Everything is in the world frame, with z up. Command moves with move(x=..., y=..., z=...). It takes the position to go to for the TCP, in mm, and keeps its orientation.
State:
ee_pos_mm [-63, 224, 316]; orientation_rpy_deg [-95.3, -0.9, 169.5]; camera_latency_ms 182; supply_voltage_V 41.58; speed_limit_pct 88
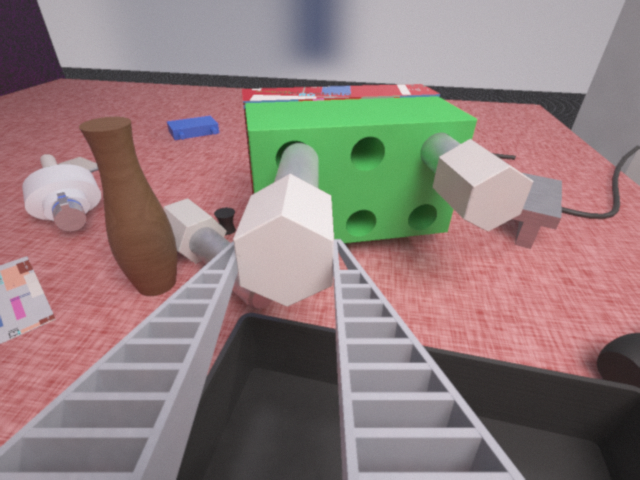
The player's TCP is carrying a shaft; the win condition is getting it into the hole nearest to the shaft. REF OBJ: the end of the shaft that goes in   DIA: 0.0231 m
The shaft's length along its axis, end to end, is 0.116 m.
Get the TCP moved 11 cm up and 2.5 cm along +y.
move(x=-63, y=249, z=426)
